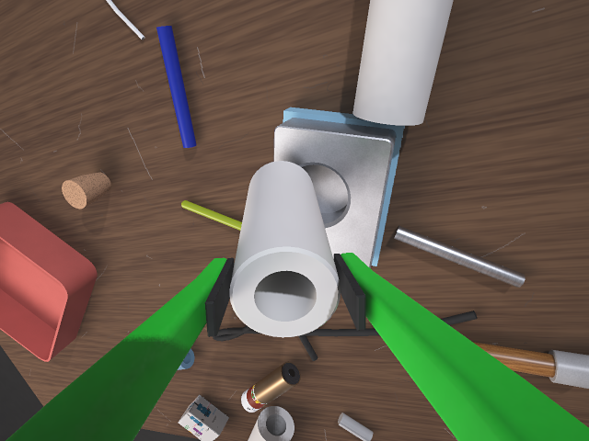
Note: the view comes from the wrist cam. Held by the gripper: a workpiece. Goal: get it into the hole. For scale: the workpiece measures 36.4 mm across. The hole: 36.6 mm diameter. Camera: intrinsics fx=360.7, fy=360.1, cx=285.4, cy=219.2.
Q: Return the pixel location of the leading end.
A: (281, 192)

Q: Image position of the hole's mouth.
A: (315, 196)

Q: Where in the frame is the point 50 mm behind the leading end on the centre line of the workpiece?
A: (282, 233)

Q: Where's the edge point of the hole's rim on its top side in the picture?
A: (316, 166)

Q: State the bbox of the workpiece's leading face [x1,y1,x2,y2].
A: [249, 161, 313, 221]

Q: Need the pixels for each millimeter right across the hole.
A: 1.7

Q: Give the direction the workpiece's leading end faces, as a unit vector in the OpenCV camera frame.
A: [-0.03, -0.43, 0.90]

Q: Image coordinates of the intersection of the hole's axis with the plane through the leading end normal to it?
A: (311, 202)

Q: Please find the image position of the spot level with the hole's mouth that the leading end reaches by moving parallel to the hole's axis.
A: (286, 187)

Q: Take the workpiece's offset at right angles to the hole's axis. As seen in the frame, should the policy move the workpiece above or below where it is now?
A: Below

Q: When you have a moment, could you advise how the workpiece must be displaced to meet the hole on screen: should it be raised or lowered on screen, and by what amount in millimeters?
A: Lowered, 3 mm

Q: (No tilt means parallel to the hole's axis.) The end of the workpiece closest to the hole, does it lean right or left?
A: It leans left.

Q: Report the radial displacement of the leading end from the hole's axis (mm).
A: 18 mm
